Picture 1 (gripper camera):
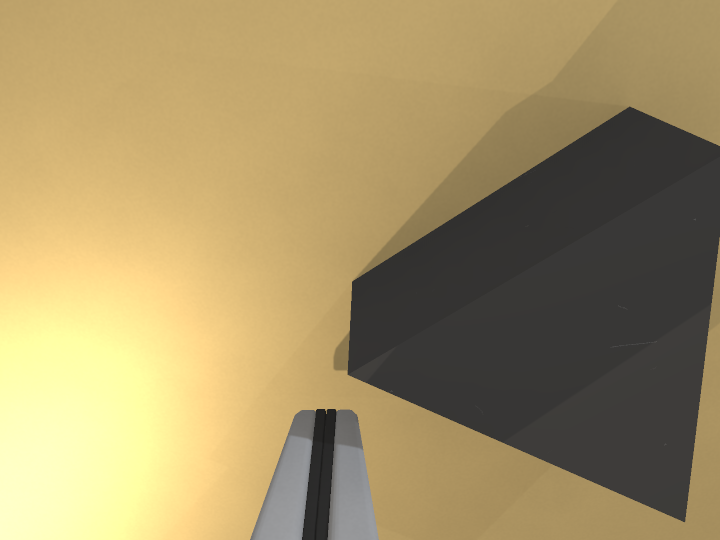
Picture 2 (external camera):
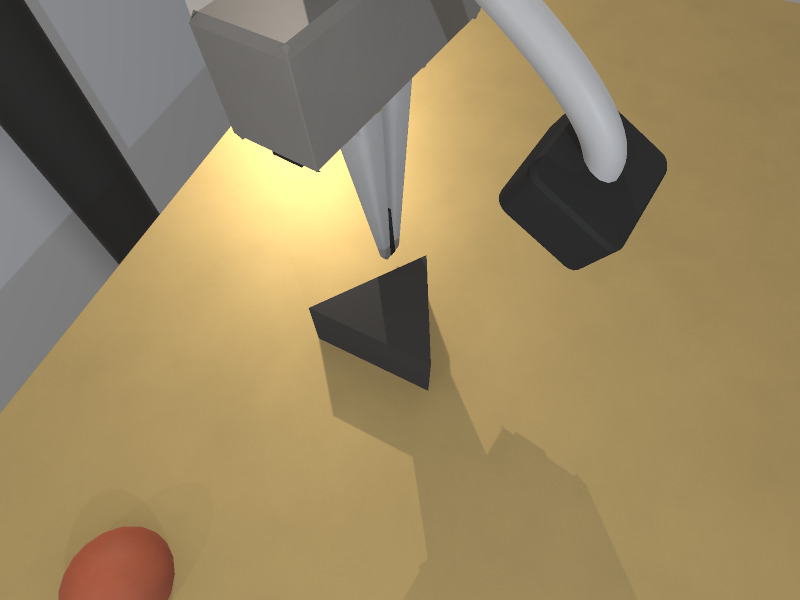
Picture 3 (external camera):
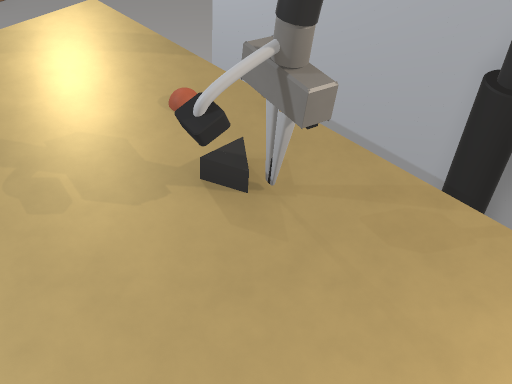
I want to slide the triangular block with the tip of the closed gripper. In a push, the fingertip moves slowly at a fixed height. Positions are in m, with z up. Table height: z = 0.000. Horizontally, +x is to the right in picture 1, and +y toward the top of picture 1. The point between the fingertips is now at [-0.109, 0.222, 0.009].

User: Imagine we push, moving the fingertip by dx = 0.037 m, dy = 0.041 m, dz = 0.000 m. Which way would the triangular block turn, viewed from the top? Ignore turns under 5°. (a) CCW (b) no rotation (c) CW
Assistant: c

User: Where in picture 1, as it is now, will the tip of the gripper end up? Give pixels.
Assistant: [505, 255]
